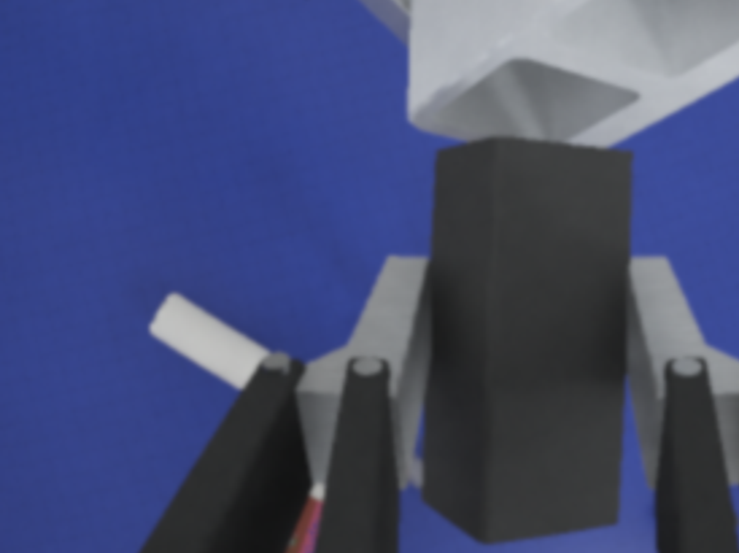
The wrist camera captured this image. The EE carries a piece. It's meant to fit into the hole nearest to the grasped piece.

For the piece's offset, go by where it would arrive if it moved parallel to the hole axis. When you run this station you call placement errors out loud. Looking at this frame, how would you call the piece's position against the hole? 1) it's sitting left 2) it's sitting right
1
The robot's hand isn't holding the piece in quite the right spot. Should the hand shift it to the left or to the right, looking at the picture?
It should shift it to the right.
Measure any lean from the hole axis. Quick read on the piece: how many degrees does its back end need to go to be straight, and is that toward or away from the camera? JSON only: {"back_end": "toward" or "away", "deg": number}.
{"back_end": "toward", "deg": 15}
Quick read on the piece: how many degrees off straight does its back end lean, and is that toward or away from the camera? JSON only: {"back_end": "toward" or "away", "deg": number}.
{"back_end": "away", "deg": 15}
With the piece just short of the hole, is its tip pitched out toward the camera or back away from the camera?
Out toward the camera
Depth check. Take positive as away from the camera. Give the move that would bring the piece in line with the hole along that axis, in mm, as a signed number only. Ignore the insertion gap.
+2
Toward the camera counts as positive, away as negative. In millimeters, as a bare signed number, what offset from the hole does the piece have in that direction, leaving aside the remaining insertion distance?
2
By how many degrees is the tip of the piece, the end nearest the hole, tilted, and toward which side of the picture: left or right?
6° to the right
